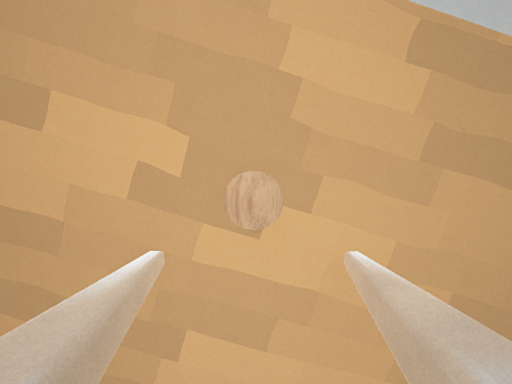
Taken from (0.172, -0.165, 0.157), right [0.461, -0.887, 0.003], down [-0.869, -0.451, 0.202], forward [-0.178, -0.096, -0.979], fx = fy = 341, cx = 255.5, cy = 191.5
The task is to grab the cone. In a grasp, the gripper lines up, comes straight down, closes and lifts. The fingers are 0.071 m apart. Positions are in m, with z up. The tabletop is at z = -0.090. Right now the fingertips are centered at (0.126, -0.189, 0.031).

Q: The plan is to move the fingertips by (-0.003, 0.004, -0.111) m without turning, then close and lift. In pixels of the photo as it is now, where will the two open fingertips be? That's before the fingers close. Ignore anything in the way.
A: (198, 197) and (297, 198)

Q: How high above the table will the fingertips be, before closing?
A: 0.009 m

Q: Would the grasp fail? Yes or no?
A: Yes
